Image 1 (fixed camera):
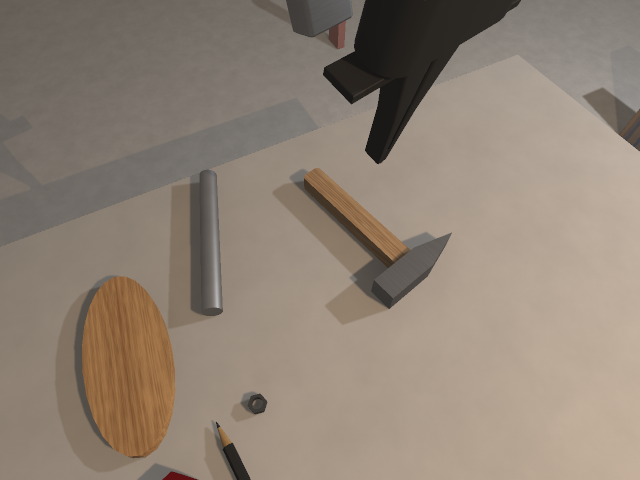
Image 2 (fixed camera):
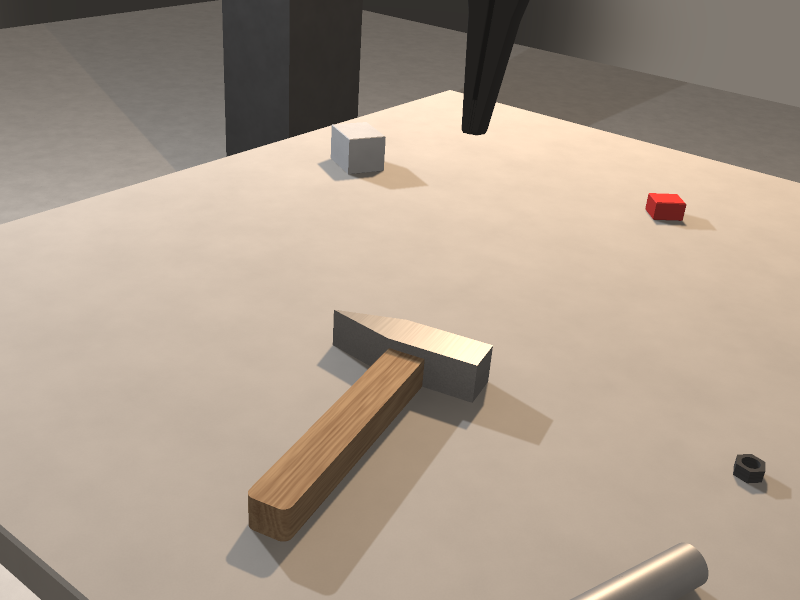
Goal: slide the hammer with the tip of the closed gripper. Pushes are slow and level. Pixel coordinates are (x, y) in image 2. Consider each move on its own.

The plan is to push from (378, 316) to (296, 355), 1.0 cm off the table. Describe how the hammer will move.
It slides, and turns counterclockwise by about 20° (seen from above).

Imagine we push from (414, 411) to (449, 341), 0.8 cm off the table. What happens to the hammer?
It slides, and turns counterclockwise by about 40° (seen from above).

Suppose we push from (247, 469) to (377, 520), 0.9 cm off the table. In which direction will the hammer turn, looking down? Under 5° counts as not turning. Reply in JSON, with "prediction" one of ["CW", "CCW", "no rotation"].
{"prediction": "CCW"}

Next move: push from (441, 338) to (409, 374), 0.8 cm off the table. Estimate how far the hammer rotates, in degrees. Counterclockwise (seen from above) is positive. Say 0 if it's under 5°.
0

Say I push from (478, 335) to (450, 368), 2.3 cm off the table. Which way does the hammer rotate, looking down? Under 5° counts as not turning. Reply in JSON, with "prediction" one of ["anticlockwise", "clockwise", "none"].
{"prediction": "clockwise"}

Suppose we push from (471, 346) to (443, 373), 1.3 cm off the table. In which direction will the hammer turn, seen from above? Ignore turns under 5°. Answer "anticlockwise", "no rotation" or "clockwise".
clockwise

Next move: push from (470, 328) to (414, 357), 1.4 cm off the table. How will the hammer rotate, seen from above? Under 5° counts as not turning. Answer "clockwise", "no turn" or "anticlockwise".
no turn

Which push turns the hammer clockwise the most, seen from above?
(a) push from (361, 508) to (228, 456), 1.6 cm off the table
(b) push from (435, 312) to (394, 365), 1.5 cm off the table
(a)

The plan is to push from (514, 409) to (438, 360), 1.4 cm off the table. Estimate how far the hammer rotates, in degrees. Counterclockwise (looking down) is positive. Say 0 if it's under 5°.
17

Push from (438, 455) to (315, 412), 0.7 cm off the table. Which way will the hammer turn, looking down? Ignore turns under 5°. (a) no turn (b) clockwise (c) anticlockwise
b
